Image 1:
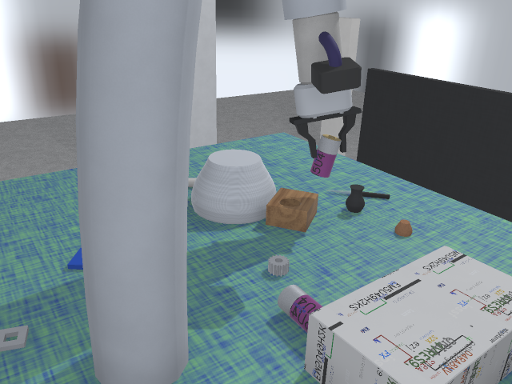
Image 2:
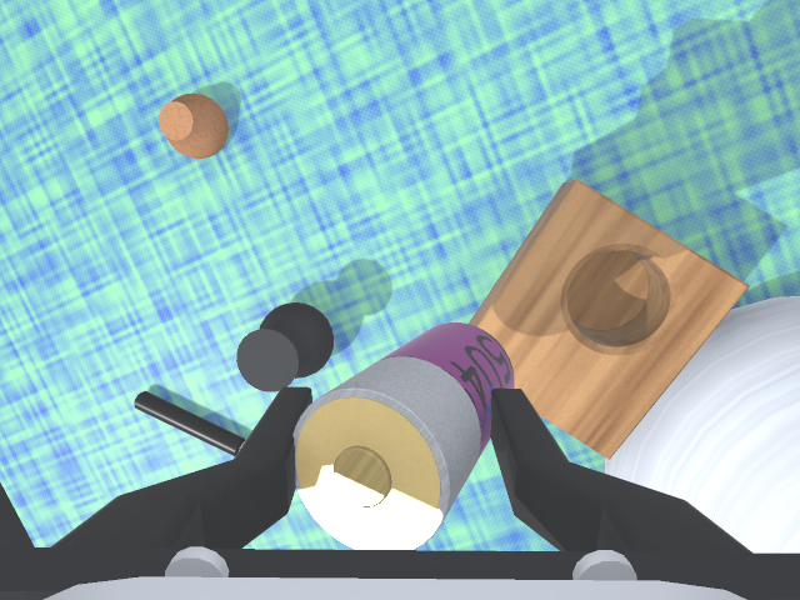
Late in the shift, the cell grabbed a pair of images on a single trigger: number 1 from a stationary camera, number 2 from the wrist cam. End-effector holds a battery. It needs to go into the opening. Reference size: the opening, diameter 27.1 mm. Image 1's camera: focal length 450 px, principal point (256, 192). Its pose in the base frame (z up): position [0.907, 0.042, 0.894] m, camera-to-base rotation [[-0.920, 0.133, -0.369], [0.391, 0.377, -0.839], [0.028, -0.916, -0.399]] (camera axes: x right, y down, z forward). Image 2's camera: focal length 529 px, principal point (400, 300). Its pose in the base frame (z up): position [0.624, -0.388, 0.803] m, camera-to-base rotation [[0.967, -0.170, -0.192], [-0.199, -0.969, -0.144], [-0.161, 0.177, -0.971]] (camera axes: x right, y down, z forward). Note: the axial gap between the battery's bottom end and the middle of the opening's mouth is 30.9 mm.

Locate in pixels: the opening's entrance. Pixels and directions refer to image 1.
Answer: (290, 201)

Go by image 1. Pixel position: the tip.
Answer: (319, 173)

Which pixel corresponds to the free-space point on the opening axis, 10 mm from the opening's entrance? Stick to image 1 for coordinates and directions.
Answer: (290, 194)

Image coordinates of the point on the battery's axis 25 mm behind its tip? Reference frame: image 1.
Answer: (325, 155)

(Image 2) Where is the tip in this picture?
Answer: (458, 376)

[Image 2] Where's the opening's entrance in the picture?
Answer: (619, 300)

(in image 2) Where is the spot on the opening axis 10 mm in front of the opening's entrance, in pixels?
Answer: (629, 307)

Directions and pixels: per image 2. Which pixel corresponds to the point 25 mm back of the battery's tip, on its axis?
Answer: (422, 414)

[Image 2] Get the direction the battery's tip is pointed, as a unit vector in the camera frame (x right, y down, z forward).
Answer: [0.38, -0.15, 0.91]

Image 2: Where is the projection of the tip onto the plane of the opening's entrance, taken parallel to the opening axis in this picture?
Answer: (464, 342)

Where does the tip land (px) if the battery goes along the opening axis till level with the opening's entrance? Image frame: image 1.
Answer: (317, 195)

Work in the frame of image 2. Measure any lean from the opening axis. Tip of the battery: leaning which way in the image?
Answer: Right

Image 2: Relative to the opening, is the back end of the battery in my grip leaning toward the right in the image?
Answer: No

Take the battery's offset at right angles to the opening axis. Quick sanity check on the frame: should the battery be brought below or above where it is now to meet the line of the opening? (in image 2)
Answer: Above

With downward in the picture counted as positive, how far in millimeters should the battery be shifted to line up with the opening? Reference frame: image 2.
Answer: -13.6 mm

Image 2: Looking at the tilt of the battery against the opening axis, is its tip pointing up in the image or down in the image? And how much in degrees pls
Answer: 0.7° down

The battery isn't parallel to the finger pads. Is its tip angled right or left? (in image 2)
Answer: Right

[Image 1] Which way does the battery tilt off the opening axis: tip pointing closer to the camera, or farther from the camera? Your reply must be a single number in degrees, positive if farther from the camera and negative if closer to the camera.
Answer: -3.6

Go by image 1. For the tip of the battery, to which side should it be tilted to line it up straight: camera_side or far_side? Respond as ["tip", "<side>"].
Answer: ["tip", "far_side"]

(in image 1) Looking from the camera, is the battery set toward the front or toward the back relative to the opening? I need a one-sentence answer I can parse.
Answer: It is set toward the back.

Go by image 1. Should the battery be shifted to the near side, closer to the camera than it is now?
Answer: Yes
